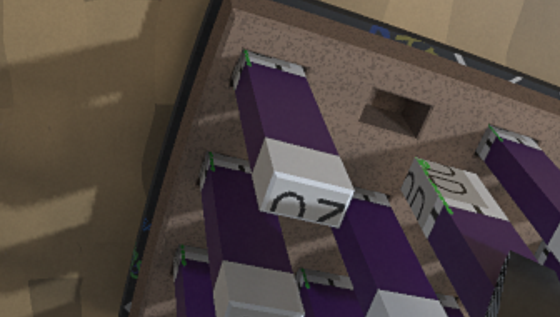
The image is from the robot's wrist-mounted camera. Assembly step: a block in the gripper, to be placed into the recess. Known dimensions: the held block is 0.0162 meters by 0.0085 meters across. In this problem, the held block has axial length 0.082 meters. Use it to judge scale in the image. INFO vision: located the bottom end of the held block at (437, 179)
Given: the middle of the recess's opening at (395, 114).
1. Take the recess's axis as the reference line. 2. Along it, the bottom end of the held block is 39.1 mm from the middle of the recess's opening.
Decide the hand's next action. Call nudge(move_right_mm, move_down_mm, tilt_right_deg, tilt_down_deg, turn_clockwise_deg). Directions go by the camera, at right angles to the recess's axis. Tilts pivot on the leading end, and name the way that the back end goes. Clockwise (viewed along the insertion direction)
nudge(0.0, 0.6, 0, 0, 0)
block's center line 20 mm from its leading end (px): (465, 224)
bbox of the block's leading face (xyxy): [403, 158, 470, 199]
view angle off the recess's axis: 28°
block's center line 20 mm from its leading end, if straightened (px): (465, 224)
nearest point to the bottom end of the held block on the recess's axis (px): (437, 182)
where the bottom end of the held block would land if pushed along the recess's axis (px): (395, 112)
